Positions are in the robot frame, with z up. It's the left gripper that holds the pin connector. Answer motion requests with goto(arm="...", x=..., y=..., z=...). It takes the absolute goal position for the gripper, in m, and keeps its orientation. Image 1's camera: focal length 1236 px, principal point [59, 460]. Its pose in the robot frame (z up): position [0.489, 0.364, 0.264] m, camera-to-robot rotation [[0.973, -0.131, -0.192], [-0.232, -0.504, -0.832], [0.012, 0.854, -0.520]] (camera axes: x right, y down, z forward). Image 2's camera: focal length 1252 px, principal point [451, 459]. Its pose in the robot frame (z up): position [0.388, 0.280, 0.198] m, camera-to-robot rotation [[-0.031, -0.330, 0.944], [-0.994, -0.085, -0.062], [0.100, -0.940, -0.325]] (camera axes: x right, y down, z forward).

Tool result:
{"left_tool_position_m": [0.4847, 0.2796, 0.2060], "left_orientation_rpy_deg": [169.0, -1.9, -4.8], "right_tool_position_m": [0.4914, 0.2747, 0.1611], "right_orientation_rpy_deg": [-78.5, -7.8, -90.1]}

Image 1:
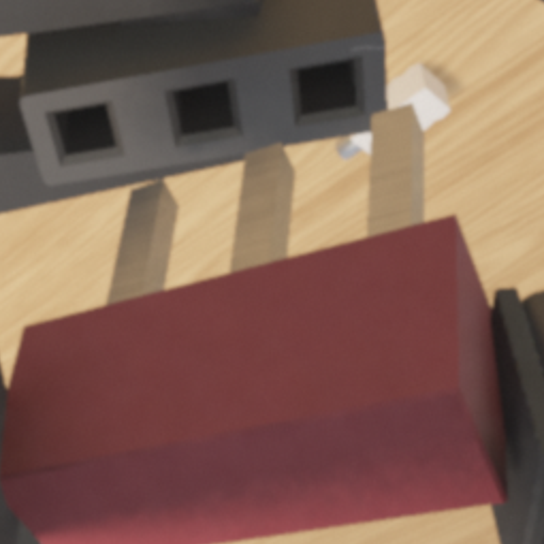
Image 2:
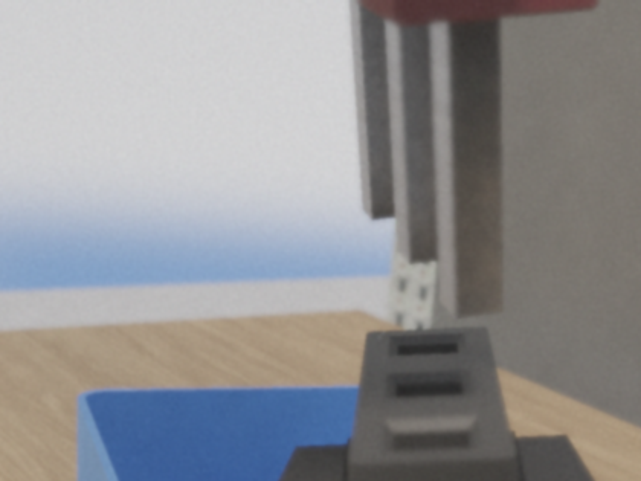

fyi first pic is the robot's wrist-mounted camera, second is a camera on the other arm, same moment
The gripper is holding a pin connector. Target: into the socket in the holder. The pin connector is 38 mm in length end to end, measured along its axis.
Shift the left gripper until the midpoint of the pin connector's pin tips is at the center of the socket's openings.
goto(arm="left", x=0.4790, y=0.2785, z=0.1969)
